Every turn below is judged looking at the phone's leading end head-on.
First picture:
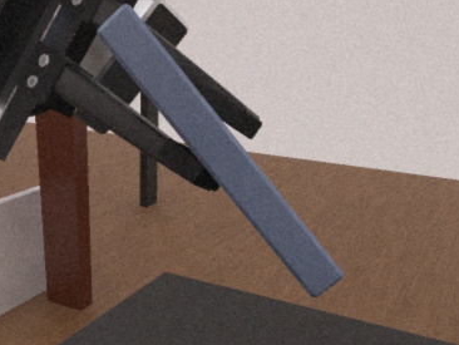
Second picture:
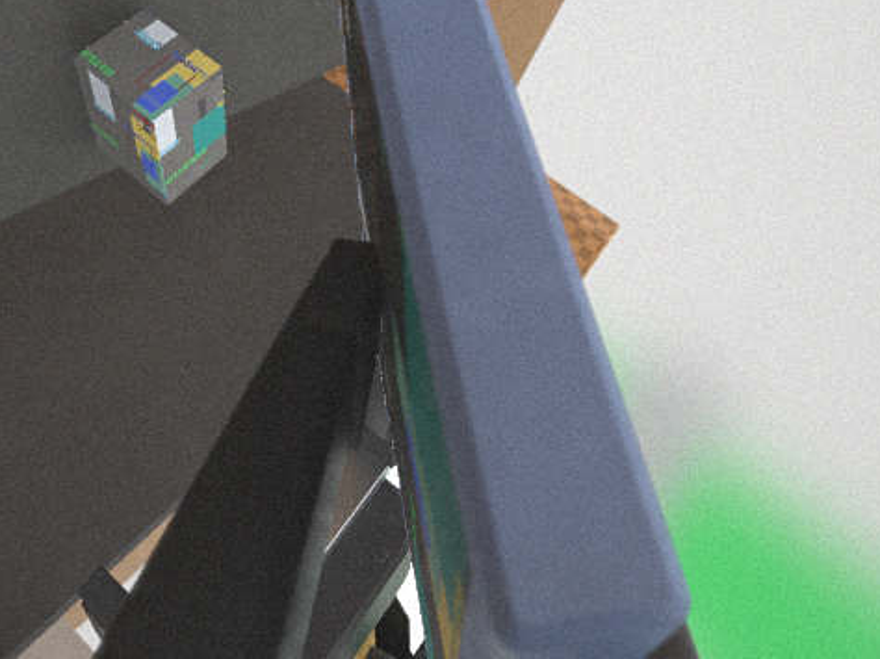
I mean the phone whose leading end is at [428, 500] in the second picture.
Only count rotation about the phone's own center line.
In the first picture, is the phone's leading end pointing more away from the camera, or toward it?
toward

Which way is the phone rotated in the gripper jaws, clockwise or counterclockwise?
clockwise

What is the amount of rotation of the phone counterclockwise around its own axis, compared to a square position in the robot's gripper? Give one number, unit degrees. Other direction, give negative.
-16
